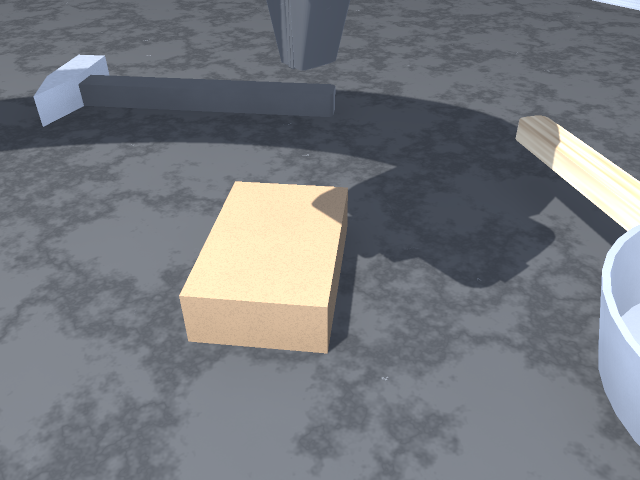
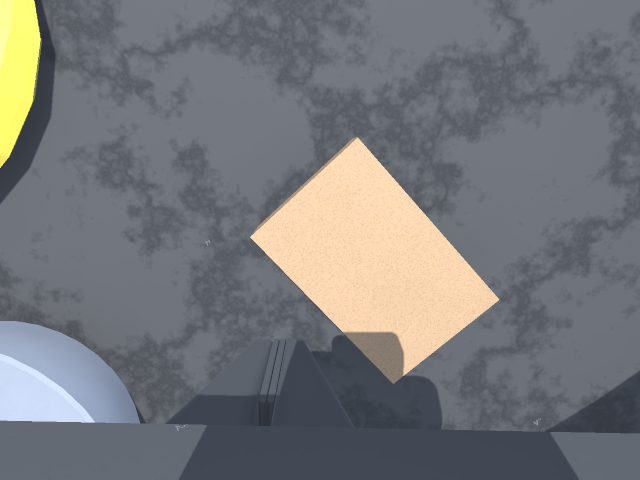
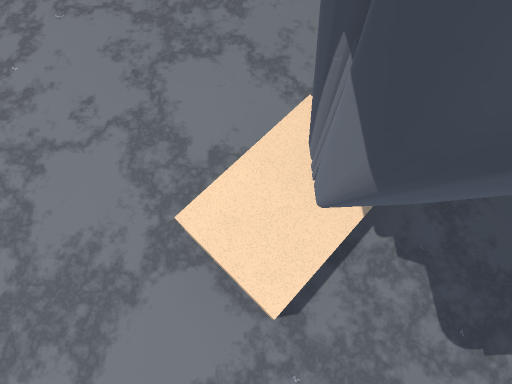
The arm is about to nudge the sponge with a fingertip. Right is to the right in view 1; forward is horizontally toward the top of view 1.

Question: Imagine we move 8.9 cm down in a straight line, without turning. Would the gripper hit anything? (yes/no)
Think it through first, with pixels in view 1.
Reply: Path of the gripper's tip: (308, 63) to (313, 247)
Height above the table: 13.4 cm to 4.5 cm
Nothing is in the way.
Answer: no
